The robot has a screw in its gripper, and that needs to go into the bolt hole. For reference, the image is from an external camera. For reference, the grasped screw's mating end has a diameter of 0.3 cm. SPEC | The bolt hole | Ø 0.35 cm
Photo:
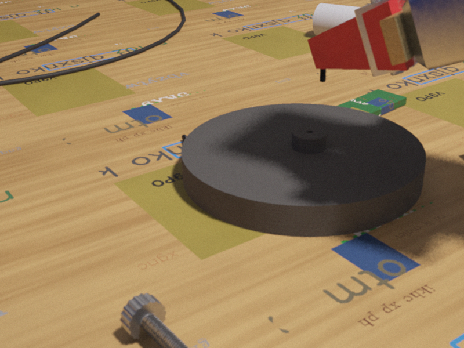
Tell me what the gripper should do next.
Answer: Swing the screw's top 3.2° away from the camera, pivoting on its tip. Shift the screw 5.0 mm left and 2.1 mm away from the camera. Then push it straight in.

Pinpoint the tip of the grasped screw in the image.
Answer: (322, 81)

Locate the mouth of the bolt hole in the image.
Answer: (309, 131)

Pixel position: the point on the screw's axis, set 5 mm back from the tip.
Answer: (323, 70)

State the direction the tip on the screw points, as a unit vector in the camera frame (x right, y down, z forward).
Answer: [0.03, 0.86, 0.50]

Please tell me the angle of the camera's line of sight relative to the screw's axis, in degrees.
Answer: 68.2

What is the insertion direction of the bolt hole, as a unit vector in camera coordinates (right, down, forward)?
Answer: [0.02, 0.89, 0.46]

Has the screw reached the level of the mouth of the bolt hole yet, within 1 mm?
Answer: no

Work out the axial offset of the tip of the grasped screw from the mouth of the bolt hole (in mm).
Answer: 26.5

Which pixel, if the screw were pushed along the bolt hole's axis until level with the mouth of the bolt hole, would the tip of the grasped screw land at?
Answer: (320, 133)

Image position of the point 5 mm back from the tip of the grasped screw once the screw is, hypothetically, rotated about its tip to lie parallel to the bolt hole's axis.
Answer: (323, 70)

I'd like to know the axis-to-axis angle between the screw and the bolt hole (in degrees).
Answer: 3.2
